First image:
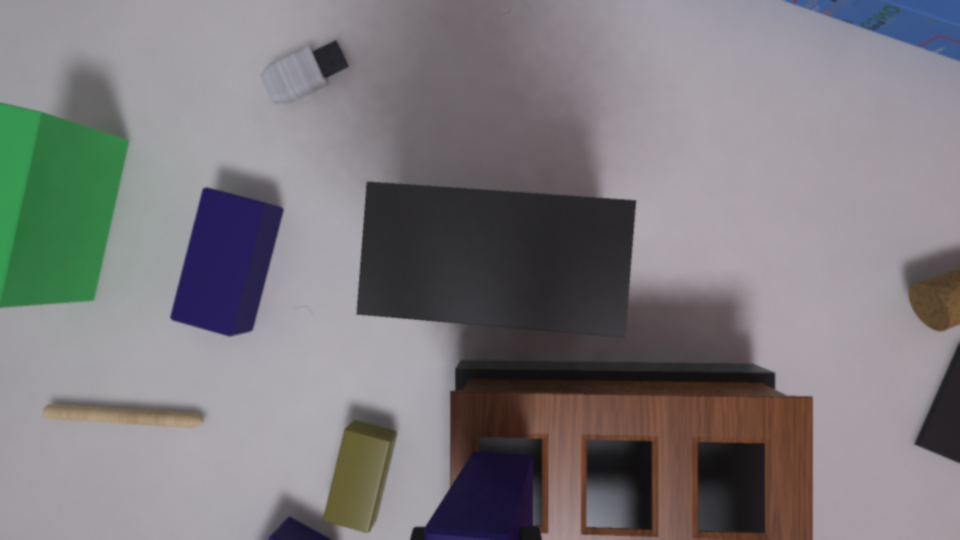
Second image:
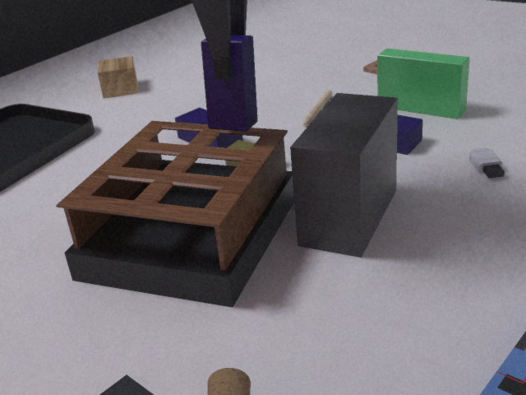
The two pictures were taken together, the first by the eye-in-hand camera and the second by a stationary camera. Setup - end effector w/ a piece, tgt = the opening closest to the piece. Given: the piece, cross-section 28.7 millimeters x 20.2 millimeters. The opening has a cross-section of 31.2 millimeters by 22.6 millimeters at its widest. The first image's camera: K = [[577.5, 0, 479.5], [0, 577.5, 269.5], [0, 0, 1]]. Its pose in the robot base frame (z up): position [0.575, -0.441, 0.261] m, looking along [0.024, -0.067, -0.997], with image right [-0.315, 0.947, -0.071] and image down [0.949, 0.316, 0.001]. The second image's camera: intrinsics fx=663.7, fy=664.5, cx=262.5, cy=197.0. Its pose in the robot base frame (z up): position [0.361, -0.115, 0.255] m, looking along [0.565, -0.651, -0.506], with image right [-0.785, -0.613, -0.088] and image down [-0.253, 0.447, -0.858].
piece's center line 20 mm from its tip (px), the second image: (231, 97)
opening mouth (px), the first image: (510, 482)
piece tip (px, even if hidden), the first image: (503, 494)
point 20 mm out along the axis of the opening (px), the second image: (231, 113)
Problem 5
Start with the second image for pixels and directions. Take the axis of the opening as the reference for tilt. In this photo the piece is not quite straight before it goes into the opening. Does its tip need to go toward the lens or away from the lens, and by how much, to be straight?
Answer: Away from the lens, 6°
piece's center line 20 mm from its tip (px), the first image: (493, 520)
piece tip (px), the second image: (233, 126)
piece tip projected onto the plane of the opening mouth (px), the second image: (234, 138)
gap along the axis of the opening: 9.5 mm
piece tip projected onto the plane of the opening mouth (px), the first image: (504, 484)
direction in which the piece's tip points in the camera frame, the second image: [0.05, 0.91, 0.41]
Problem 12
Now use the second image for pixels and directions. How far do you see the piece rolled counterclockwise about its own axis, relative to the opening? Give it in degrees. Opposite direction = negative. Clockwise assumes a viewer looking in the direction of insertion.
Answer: 0
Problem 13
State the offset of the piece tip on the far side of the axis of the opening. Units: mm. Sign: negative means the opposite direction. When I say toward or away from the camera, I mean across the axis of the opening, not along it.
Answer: 2.3
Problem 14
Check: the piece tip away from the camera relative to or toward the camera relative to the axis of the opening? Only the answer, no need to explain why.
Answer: away
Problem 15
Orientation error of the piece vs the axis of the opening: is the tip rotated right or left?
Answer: left
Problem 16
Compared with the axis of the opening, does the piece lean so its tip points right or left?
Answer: left
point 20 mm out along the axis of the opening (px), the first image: (509, 505)
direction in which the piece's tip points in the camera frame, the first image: [0.19, 0.00, 0.98]
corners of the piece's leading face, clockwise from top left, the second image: (210, 128), (220, 120), (256, 123), (246, 131)
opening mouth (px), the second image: (234, 139)
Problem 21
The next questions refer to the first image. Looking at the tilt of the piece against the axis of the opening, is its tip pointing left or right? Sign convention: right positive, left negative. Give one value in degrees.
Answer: 7
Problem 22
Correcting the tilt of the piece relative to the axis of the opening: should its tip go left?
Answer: yes
